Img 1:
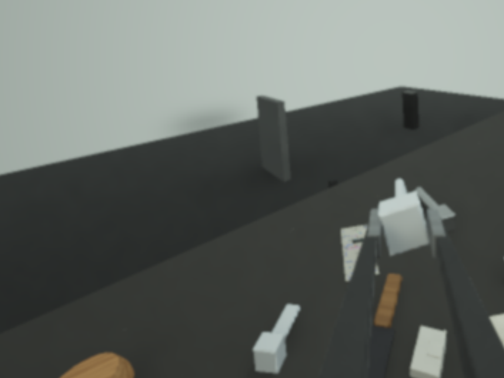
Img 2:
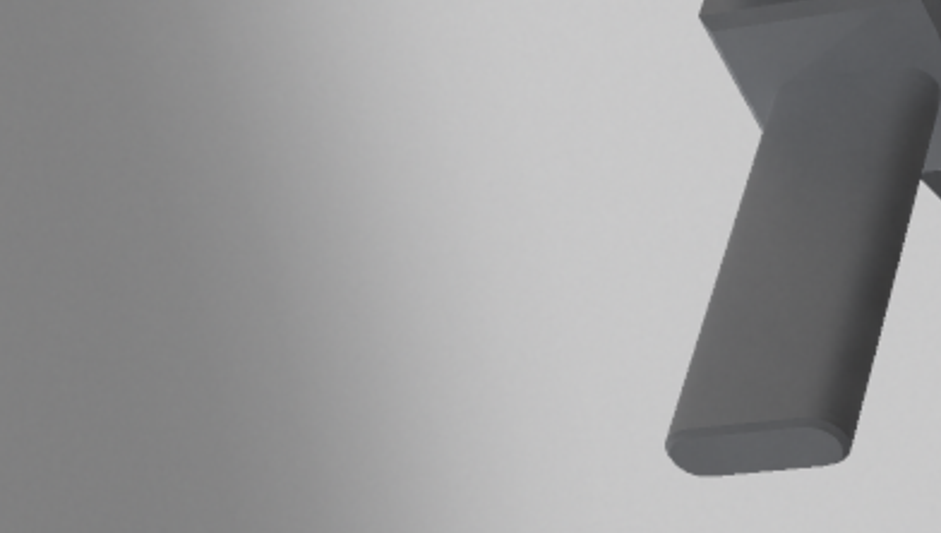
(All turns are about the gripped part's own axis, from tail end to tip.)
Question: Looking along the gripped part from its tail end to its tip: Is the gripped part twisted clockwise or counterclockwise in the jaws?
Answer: counterclockwise
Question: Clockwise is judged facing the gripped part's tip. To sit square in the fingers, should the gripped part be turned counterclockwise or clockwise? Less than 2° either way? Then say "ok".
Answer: counterclockwise
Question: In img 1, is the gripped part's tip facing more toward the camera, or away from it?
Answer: away
